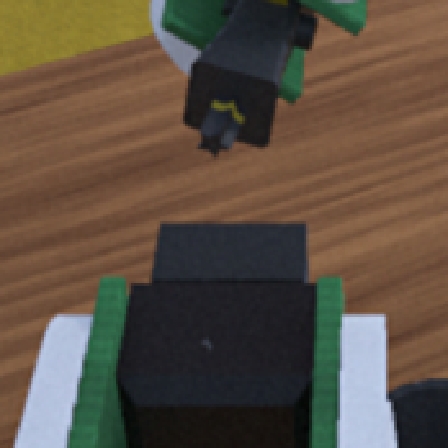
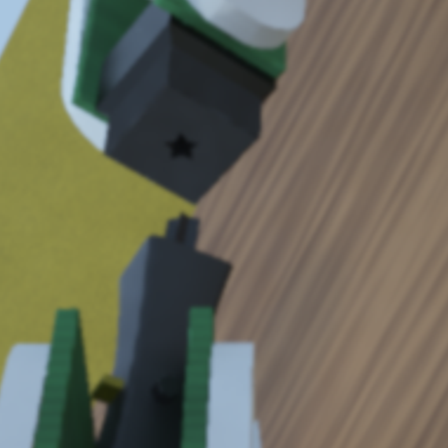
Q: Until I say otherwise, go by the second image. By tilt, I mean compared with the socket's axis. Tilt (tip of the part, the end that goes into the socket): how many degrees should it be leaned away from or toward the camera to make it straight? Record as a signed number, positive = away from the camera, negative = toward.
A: 10°
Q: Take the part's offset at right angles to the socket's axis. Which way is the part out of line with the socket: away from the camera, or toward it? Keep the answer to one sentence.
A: It is out of line toward the camera.
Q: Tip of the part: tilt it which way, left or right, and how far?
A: 5° to the left
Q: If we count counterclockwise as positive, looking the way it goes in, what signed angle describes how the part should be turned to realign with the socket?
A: -11°
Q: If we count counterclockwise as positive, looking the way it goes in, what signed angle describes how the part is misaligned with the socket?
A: 11°
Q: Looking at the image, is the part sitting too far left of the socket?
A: No
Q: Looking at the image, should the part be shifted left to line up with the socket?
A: Yes
